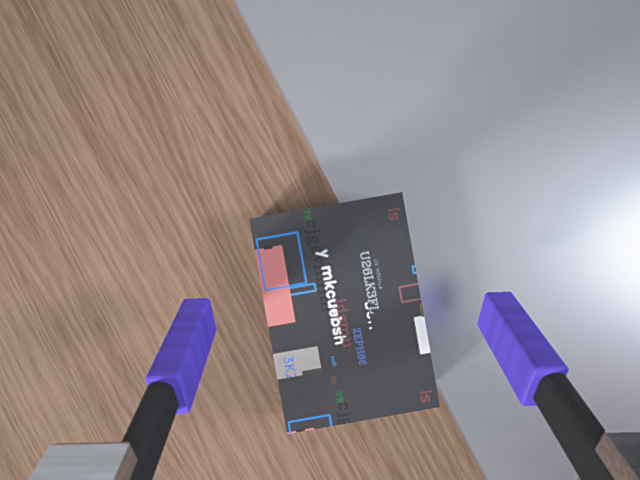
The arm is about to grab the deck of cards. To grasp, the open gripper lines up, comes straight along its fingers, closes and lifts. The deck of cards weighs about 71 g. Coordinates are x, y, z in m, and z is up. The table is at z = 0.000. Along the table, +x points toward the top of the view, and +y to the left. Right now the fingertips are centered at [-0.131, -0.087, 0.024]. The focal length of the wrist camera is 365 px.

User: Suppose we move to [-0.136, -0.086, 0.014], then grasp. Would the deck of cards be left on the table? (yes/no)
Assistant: no
